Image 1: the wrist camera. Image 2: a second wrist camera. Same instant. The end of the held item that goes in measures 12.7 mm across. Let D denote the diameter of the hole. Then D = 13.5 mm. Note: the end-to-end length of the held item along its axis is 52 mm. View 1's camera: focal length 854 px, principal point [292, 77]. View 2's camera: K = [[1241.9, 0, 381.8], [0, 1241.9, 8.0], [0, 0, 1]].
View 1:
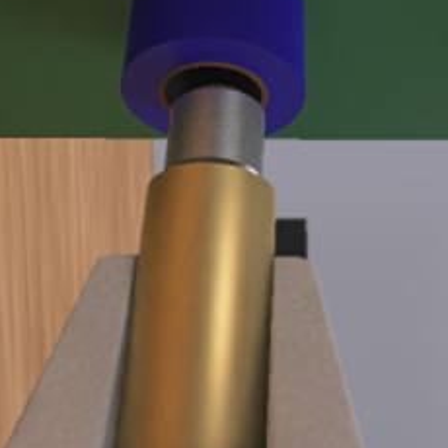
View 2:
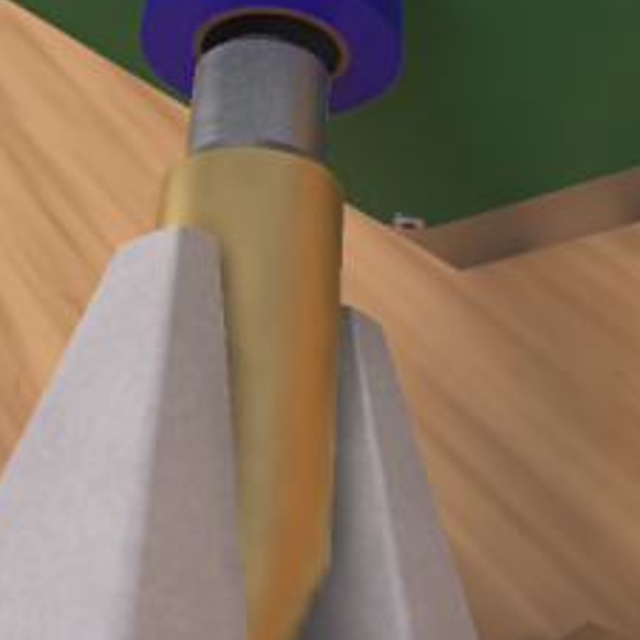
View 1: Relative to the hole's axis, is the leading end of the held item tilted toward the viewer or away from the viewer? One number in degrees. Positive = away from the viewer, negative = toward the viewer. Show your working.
If it were straight, the held item would be seen about 56° from end-on
It's seen about 56° from end-on
Its rear end leans 56 - 56 = 0°
Answer: 0
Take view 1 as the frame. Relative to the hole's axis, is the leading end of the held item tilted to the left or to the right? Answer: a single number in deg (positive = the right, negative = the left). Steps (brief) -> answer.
Leading end at [218, 103]
30 mm back along its center line: [201, 318]
If it were straight, that would be at [205, 316]
The difference has a component of 3.1 px to the left
At about 8.66 px/mm, that's 3.1 / 8.66 = 0.4 mm
Its rear end leans asin(0.4 / 30) = 1° that way, so its leading end points to the right
Answer: 1
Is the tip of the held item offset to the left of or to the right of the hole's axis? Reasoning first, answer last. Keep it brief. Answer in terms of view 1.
Leading end at [218, 103], hole at [213, 95]
Gap along the axis ≈ 1.3 mm
Pushed straight in, it lands at [219, 95]
Its miss has a component of 6.1 px to the right
Scale that way ≈ 7.3 px/mm
Offset = 6.1 / 7.3 = 0.8 mm
Answer: right
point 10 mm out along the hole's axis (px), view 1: [208, 157]
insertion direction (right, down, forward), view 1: [0.00, -0.81, 0.59]
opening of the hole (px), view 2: [271, 52]
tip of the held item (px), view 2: [264, 60]
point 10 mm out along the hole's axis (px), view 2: [261, 143]
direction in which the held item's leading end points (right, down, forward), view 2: [0.02, -0.81, 0.58]
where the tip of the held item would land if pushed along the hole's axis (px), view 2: [265, 48]
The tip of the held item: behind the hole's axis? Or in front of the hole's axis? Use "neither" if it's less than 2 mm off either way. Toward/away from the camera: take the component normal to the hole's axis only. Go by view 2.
neither
